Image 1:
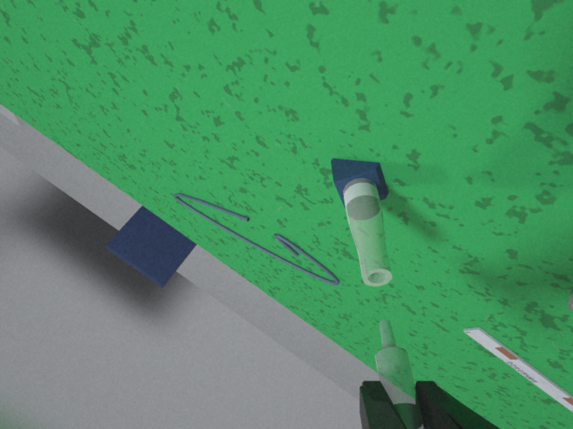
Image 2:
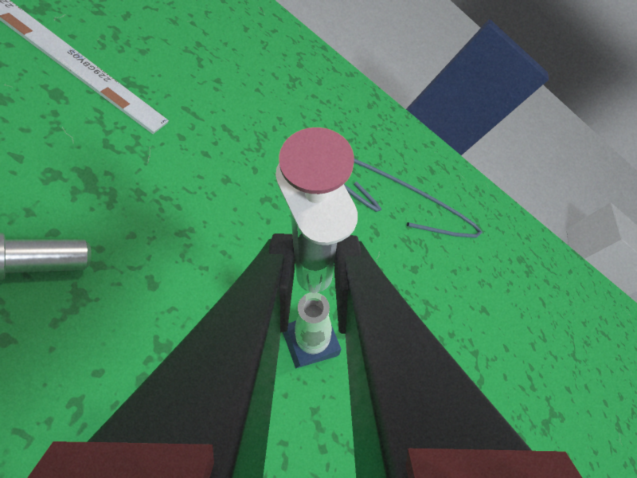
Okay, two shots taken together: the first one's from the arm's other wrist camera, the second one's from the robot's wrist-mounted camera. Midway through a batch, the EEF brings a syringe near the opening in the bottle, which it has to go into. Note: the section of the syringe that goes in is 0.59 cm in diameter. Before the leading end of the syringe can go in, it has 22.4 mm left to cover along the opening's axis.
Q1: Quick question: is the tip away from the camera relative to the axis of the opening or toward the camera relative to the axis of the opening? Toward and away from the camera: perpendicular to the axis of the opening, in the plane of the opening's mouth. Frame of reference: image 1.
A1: Away

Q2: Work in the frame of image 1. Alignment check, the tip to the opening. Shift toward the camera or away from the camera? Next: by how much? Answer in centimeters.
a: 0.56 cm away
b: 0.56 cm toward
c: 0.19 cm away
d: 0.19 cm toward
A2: d
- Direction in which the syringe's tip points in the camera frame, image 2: [-0.01, 0.40, 0.91]

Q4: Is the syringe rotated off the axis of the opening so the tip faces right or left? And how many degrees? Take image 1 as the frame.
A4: 0.0°
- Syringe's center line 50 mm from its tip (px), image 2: (315, 235)
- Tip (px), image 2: (314, 287)
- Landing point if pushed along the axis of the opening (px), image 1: (376, 280)
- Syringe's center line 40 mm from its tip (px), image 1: (404, 420)
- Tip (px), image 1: (384, 322)
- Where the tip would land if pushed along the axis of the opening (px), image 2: (313, 303)

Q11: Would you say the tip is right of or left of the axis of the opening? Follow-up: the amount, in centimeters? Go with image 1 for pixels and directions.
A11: Left, 0.06 cm
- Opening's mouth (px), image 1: (377, 277)
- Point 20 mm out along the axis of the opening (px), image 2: (313, 294)
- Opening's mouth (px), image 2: (313, 307)
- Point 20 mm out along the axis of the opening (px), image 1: (384, 315)
